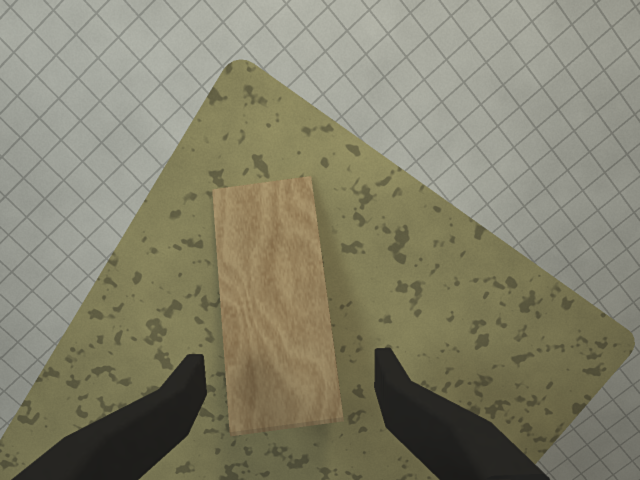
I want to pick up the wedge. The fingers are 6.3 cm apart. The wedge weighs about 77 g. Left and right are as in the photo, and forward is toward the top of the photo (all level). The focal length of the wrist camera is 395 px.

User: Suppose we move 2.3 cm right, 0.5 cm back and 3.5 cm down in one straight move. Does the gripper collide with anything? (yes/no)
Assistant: yes

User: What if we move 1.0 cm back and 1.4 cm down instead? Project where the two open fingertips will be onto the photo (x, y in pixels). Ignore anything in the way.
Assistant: (215, 381) and (368, 375)

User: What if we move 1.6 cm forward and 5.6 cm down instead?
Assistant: (233, 287) and (357, 283)

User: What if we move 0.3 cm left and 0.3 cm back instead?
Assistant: (198, 381) and (366, 376)

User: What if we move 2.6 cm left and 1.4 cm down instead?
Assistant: (149, 357) and (304, 352)

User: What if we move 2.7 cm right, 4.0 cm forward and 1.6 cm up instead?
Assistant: (270, 284) and (468, 279)

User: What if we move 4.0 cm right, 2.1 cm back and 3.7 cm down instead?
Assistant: (313, 374) and (444, 369)

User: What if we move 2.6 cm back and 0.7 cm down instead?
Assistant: (213, 425) and (369, 419)
